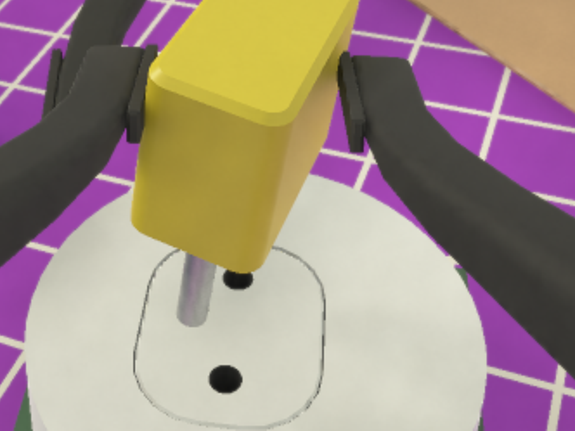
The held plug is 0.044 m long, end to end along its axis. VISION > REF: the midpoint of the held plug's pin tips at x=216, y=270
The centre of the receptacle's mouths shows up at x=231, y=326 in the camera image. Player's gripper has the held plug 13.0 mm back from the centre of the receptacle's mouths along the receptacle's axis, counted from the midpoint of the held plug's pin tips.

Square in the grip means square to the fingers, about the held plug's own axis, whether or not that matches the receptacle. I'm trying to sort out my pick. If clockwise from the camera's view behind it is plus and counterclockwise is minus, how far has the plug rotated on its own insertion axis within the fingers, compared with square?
20°
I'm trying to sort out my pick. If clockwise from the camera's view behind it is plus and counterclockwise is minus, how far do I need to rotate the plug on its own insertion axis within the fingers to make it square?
-20°
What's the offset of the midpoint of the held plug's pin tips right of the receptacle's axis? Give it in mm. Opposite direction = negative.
-2
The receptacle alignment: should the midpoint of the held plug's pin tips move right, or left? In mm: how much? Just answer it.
2 mm right
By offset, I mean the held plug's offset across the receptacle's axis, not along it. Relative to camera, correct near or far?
Far
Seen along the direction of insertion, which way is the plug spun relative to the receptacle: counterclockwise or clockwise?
It's spun clockwise.
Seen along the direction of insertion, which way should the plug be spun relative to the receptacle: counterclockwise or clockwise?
It should be spun counterclockwise.
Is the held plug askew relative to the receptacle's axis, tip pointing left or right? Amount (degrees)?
7° left
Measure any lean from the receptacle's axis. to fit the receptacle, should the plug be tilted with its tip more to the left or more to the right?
right
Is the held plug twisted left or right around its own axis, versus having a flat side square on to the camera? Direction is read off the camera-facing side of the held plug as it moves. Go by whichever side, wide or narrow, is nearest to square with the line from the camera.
left
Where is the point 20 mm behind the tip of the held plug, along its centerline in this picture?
x=235, y=167
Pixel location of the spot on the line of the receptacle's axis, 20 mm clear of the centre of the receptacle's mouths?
x=234, y=229
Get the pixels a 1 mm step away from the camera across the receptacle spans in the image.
5.3
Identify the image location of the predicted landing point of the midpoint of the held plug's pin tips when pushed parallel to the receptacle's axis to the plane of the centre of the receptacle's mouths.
x=215, y=331
